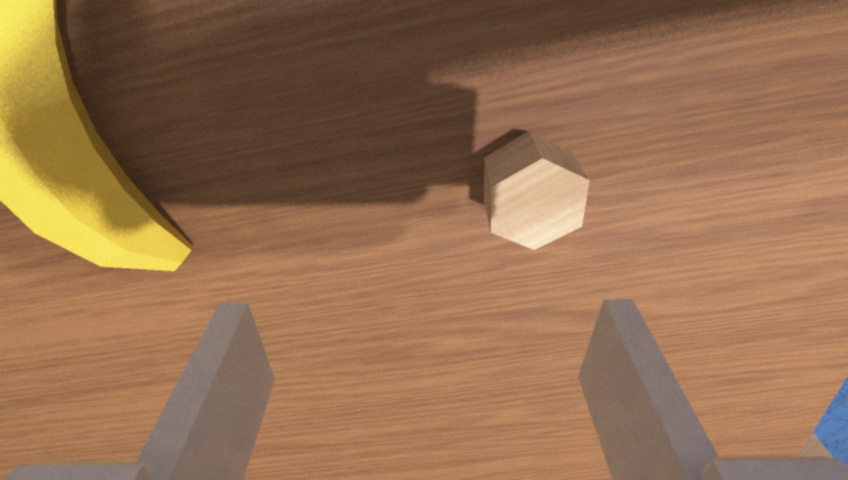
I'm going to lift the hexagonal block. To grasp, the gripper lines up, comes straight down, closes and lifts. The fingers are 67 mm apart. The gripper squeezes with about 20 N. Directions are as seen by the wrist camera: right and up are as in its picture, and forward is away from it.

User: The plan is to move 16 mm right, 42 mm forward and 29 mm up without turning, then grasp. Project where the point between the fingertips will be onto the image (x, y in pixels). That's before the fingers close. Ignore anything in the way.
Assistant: (477, 211)

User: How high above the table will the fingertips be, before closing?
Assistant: 34 mm

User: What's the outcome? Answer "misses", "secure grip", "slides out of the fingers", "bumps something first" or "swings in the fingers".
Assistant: misses
